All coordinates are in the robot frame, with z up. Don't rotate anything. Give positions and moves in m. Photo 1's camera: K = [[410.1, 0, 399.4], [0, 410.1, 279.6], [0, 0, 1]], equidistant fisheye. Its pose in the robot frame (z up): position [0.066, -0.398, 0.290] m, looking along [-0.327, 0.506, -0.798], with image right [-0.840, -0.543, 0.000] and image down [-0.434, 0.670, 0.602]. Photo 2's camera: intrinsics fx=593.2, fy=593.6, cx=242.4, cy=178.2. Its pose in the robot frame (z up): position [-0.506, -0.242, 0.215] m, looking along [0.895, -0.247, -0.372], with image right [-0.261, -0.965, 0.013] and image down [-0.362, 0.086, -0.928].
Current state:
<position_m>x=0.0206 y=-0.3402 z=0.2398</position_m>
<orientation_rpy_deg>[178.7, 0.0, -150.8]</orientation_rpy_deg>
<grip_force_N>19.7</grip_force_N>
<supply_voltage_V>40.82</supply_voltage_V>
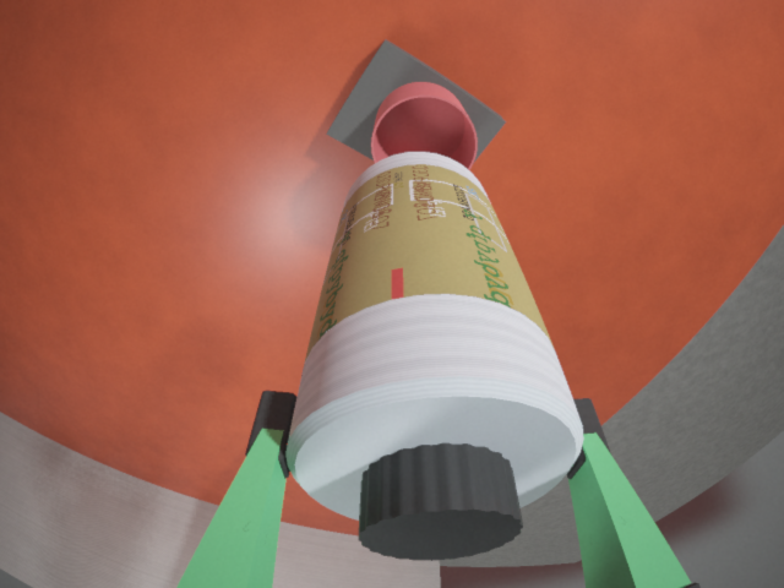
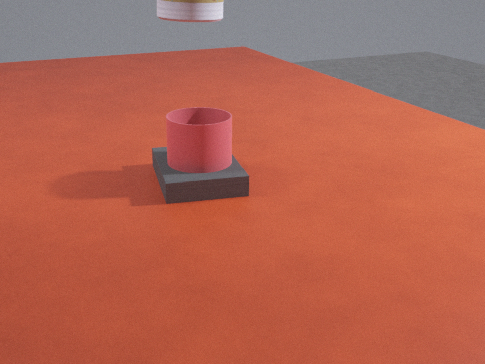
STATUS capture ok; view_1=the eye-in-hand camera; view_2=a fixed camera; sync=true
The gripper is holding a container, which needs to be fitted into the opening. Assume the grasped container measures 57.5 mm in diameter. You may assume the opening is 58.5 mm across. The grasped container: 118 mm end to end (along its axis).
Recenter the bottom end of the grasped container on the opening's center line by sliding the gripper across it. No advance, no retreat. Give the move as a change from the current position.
x=-0.0055 y=-0.0057 z=0.0000
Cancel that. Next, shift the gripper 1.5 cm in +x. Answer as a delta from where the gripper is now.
x=0.0150 y=0.0000 z=0.0000
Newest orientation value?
[178.7, 0.0, -150.8]
